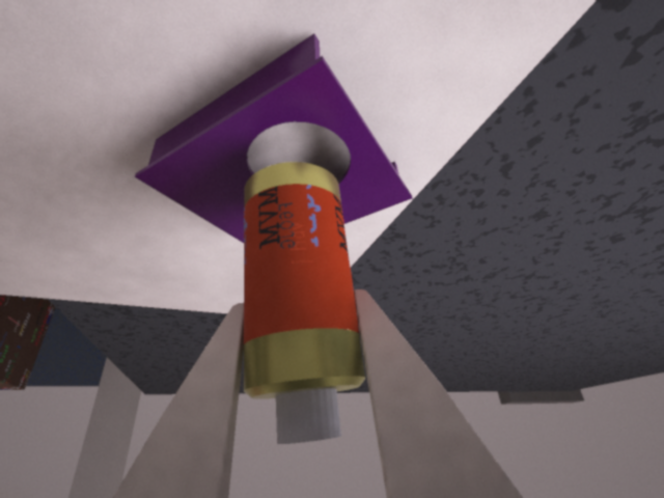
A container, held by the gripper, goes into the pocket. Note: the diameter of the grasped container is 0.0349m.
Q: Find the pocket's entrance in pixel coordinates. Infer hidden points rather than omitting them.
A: [299, 164]
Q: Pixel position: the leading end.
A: [292, 188]
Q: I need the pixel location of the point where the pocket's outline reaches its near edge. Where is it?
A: [300, 122]
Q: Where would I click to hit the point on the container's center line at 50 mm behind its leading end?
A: [301, 320]
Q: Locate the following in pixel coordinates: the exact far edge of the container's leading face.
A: [292, 210]
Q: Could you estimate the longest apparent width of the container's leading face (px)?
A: 83 px
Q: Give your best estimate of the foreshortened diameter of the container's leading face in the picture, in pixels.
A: 49 px
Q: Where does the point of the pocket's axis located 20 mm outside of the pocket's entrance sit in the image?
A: [299, 205]
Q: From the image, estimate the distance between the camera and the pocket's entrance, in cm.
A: 14.0 cm
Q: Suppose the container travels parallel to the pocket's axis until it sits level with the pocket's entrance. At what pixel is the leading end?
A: [292, 167]
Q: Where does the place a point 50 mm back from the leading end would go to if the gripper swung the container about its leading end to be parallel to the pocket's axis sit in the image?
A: [290, 316]
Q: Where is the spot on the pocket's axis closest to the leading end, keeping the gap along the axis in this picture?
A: [299, 185]
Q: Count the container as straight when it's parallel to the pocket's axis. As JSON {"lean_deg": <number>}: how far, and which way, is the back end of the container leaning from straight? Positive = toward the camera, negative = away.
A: {"lean_deg": -5}
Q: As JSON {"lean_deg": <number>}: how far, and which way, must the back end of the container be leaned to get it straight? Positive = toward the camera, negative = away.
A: {"lean_deg": 5}
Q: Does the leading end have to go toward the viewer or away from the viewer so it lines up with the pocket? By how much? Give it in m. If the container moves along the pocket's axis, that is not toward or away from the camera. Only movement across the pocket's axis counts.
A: Toward, 0.0017 m
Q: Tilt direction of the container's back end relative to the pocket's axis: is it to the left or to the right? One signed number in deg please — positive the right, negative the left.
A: 4
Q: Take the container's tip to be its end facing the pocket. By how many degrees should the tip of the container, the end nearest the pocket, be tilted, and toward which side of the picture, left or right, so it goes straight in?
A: 4° to the right
